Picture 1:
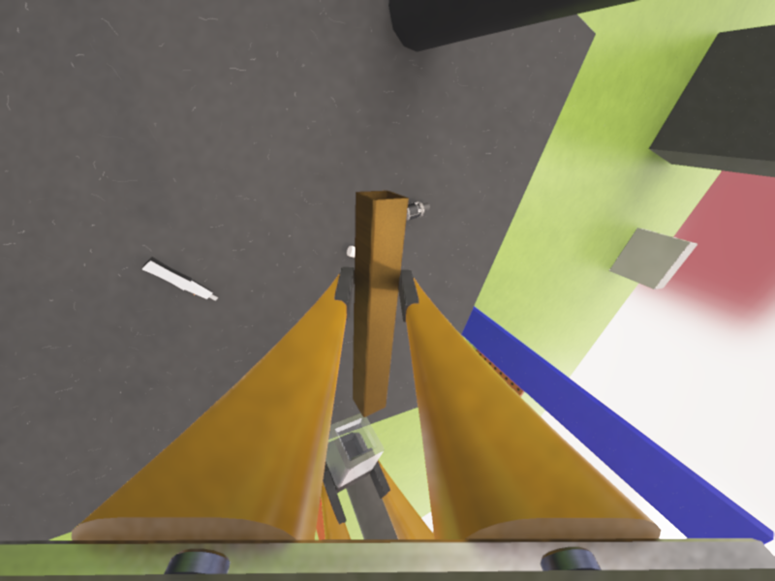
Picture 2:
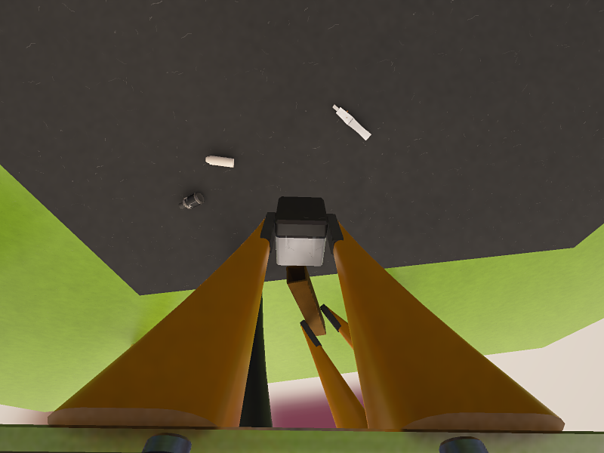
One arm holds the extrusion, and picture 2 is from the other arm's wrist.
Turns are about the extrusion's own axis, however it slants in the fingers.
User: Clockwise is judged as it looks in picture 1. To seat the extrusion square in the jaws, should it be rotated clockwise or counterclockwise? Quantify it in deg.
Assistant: clockwise, 30°
